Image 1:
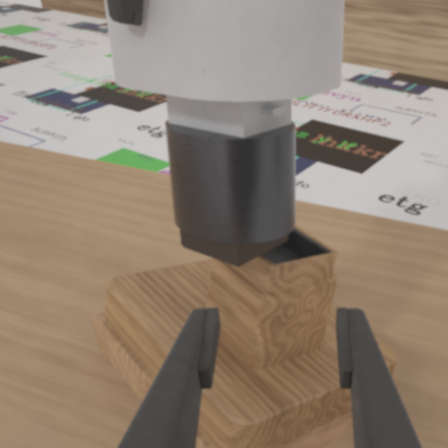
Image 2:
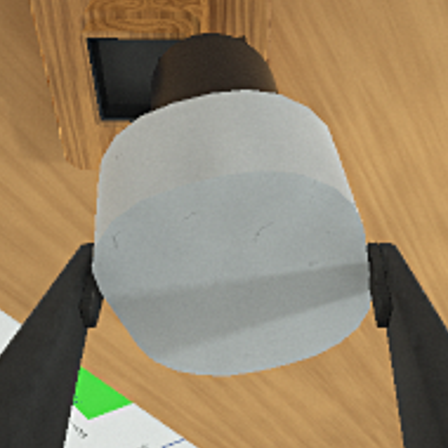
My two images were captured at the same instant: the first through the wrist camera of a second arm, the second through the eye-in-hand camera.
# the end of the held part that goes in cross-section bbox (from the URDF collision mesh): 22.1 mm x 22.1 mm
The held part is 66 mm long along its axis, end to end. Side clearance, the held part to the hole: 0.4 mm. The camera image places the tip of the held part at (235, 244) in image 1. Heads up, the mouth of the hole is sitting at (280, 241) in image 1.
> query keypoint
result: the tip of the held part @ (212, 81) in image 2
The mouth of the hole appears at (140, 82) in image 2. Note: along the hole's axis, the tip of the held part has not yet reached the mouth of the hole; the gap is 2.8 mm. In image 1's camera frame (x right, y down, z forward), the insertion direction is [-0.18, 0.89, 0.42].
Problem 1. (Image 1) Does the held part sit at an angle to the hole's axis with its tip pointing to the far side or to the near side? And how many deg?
0°
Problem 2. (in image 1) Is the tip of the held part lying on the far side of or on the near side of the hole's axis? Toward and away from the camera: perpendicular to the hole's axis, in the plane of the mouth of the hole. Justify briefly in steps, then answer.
Image 1: tip at (235, 244), hole at (280, 241)
Image 2: tip at (212, 81), hole at (140, 82)
Let g be the gap along the axis, d the offset away from image 1's camera, and s the offset to the right in image 1
s ≈ -13.2 mm
In image 1 it looks -3.3 mm out along the axis: 0.92 g + 0.4 d + 0.02 s = -3.3
In image 2 it looks -6.5 mm out along the axis: 0.5 g + 0.82 d - 0.28 s = -6.5
Solving: g = 2.9 mm, d = -14.2 mm
Answer: near side
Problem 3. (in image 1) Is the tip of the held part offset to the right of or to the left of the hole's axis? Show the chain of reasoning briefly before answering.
Tip at (235, 244), hole at (280, 241)
Gap along the axis ≈ 2.8 mm
Pushed straight in, it lands at (234, 253)
Its miss has a component of 43.2 px left
Scale that way ≈ 3.27 px/mm
Offset = 43.2 / 3.27 = 13.2 mm
Answer: left
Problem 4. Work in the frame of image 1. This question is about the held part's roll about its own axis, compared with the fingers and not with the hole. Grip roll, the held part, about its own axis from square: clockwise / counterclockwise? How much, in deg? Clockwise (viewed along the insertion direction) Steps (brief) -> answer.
Across its tip, its midline runs from (209, 236) to (263, 254)
Square in the fingers, that would run from (215, 234) to (257, 256)
So it's rolled about 12° counterclockwise
Answer: counterclockwise, 12°
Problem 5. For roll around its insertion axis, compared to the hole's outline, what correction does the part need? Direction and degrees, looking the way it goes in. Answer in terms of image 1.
Clockwise 13°
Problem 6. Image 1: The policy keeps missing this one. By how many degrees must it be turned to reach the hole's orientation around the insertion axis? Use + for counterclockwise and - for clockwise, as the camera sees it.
-13°
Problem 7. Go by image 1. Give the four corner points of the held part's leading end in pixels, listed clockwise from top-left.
(184, 247), (233, 225), (286, 241), (238, 267)
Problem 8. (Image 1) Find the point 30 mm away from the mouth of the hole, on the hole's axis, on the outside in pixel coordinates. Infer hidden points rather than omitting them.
(297, 150)
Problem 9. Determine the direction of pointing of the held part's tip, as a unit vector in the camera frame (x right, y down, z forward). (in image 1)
[0.00, 0.90, 0.43]
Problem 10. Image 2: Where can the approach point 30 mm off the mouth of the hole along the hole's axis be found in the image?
(119, 146)
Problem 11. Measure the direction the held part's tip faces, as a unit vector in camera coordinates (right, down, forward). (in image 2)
[-0.14, -0.70, 0.71]
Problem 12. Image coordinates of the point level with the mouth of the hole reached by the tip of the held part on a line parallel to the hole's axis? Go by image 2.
(213, 76)
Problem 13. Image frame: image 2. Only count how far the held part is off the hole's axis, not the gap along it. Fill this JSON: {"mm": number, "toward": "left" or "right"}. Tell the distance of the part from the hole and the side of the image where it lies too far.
{"mm": 18.0, "toward": "right"}
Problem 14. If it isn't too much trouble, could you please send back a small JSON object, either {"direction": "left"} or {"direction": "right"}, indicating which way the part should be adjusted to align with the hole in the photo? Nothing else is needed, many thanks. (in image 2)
{"direction": "left"}
